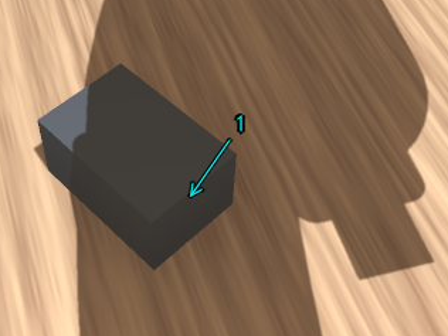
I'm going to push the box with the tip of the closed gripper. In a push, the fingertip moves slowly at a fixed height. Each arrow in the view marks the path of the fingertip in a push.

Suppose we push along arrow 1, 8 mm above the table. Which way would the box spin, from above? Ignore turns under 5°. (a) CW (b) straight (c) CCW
a
